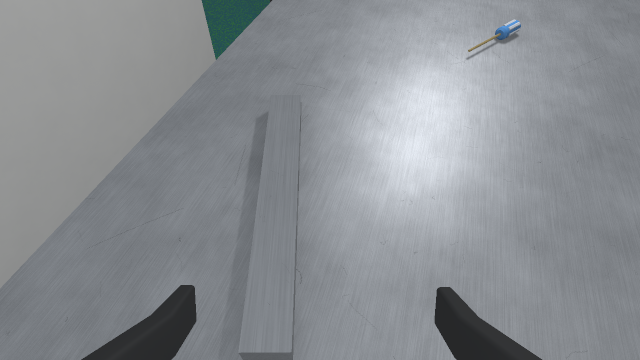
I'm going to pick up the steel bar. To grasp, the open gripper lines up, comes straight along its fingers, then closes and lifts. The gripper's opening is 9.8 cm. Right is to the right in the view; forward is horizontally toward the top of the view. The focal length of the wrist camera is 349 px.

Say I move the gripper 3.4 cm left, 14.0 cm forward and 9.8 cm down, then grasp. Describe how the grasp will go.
It's held firmly, and lifts cleanly.
